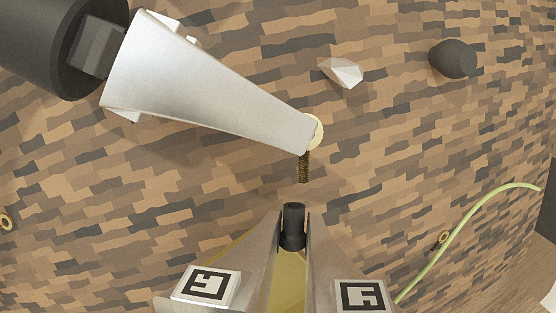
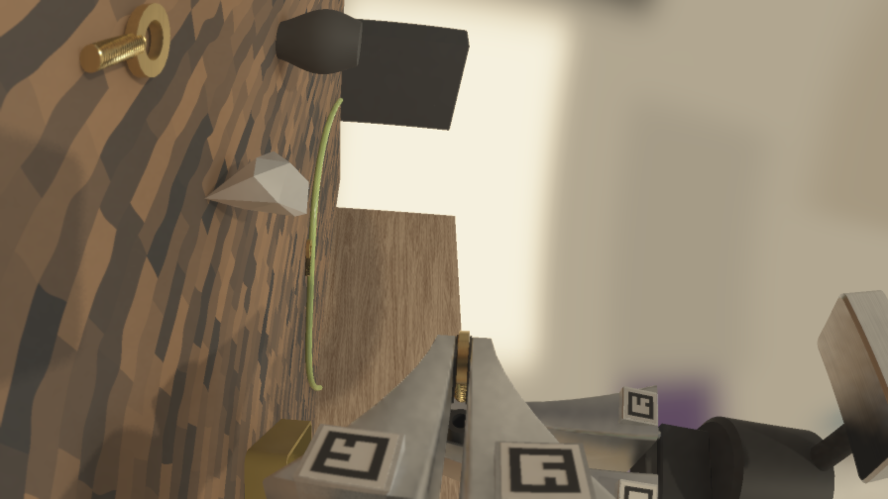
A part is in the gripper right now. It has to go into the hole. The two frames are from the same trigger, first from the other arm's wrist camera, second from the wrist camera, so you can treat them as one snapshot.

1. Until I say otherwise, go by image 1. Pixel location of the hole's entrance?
(294, 205)
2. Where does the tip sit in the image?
(303, 182)
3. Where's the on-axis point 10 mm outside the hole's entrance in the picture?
(295, 186)
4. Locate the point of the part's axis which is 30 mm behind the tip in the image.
(304, 122)
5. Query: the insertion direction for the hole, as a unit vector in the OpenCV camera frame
[-0.02, 0.98, 0.20]
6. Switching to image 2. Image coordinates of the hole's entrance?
(460, 420)
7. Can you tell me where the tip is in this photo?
(462, 396)
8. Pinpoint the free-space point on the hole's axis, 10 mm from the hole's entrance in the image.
(461, 408)
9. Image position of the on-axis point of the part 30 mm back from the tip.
(463, 349)
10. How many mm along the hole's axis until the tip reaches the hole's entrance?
12 mm
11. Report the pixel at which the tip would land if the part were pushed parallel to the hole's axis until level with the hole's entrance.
(461, 412)
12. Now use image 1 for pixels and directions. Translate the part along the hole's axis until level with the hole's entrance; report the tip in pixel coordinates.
(302, 205)
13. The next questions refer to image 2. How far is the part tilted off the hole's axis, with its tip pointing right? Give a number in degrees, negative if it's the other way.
+1
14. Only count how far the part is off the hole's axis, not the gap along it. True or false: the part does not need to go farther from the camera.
True
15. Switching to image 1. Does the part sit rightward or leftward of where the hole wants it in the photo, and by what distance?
Rightward, 4 mm
